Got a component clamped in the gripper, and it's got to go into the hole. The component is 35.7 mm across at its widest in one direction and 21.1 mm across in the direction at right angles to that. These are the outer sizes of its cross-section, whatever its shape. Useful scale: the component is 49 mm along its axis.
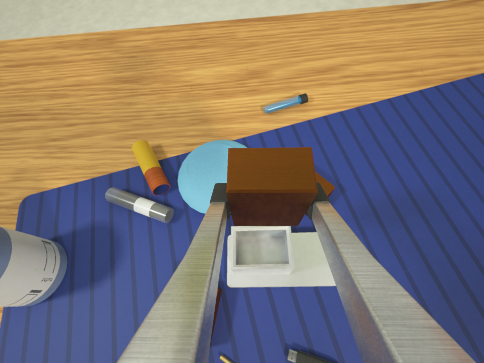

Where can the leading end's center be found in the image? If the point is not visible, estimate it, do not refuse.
(265, 208)

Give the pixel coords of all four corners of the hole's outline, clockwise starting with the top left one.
(235, 230), (286, 228), (289, 263), (235, 264)

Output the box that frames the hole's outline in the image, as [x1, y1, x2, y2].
[235, 228, 289, 264]

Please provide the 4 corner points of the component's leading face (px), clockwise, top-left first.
(236, 193), (293, 193), (295, 224), (235, 224)

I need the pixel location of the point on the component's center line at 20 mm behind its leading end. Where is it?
(267, 195)

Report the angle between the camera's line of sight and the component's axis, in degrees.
20.0

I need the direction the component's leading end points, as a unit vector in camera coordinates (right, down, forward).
[0.03, 0.44, 0.90]

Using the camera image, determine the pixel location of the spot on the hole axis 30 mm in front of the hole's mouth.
(260, 237)

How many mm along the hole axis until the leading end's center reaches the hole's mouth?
Can't tell exactly when looking along the axis: roughly 47 to 68 mm. A look from the side would help.

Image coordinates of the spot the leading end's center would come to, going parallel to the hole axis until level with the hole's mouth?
(265, 234)

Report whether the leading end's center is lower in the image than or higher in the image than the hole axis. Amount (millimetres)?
10 mm higher

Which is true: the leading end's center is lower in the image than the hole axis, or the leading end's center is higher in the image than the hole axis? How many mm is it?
10 mm higher
